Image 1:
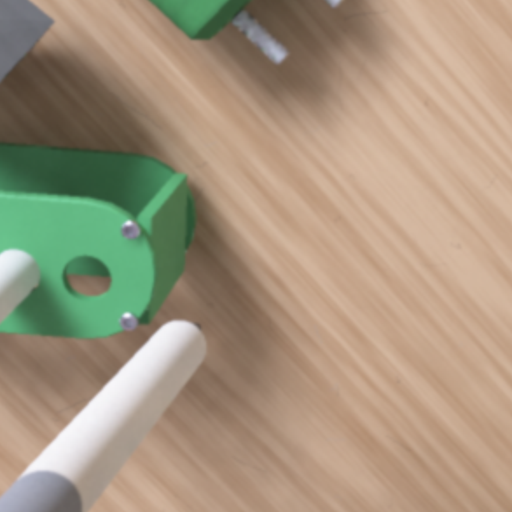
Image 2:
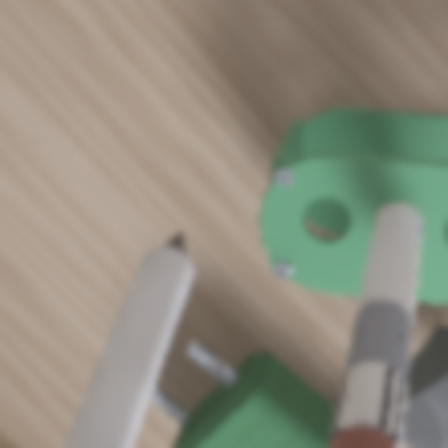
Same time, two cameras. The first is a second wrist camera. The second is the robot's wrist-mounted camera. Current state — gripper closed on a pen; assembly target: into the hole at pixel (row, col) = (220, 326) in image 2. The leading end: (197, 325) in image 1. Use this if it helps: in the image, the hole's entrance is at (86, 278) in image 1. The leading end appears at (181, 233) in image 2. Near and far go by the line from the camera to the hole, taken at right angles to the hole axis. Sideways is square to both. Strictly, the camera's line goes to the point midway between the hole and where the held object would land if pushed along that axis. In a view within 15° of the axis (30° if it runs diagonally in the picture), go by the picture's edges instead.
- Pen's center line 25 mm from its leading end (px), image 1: (161, 368)
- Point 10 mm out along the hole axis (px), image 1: (70, 297)
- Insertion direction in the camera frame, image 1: [-0.01, -0.22, 0.97]
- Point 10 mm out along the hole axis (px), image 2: (321, 239)
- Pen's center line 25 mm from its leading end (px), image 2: (152, 303)
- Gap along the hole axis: 16.1 mm
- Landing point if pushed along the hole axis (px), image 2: (199, 204)
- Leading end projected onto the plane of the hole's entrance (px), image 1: (215, 293)
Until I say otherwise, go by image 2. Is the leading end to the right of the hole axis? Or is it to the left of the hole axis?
Left
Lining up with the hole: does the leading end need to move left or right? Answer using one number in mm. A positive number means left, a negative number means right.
-26.6
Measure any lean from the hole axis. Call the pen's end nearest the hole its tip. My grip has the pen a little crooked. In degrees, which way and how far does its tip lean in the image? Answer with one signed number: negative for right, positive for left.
4°
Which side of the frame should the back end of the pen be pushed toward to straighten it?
Left
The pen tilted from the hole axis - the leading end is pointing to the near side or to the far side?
Near side
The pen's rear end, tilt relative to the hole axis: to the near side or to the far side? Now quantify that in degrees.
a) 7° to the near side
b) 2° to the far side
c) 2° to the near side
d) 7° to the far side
d
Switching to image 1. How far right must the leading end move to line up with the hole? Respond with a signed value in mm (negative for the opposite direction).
-28.1
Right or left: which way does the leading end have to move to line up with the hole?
Left
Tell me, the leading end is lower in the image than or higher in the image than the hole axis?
Lower
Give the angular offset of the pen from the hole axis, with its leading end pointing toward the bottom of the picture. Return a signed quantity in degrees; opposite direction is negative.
8
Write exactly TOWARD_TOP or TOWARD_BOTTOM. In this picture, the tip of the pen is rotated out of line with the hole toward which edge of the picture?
TOWARD_BOTTOM
